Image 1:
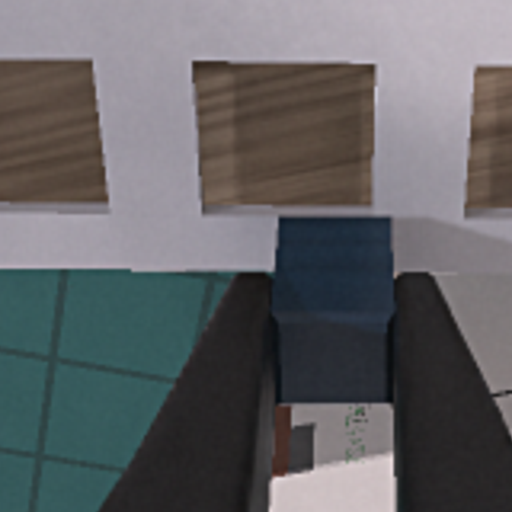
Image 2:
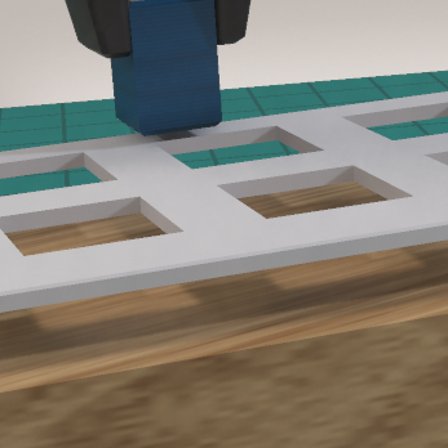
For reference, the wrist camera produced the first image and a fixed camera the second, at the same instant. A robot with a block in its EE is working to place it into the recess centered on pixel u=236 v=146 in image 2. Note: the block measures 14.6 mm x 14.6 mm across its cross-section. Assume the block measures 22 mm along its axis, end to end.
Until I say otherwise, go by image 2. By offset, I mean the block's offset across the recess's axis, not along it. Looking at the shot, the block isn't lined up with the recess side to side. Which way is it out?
Left

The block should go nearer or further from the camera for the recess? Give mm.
Nearer, 14 mm.
